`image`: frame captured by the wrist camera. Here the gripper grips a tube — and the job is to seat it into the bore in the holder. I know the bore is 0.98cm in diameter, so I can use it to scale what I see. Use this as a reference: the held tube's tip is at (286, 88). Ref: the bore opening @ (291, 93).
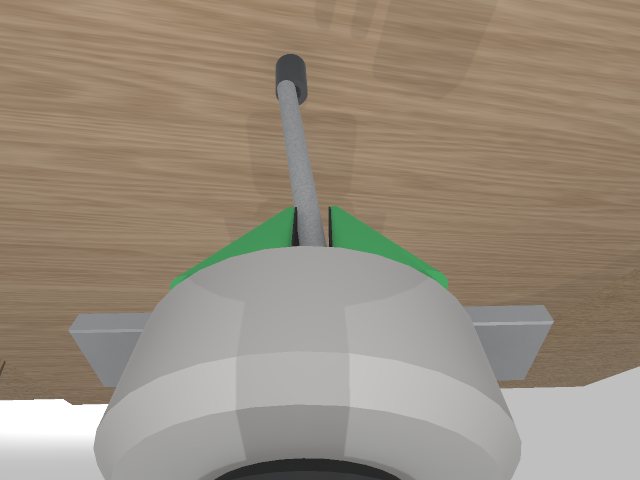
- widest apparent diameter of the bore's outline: 19 px
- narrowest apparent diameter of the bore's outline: 17 px
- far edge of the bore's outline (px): (291, 101)
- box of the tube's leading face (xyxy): [277, 80, 295, 97]
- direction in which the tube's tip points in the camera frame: [-0.15, -0.78, 0.60]
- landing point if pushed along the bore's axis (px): (286, 85)
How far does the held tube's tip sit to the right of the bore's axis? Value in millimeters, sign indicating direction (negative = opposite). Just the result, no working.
-3
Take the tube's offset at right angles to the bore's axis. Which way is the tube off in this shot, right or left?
It's off to the left.
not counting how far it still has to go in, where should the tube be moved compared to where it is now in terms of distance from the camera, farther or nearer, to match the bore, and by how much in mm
farther, 4 mm
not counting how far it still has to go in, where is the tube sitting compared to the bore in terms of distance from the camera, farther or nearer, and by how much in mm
nearer, 4 mm
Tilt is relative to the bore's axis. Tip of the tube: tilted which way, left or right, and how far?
5° to the left
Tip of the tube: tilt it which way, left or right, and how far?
5° to the right
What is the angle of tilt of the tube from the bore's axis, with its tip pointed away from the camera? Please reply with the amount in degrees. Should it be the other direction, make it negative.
3
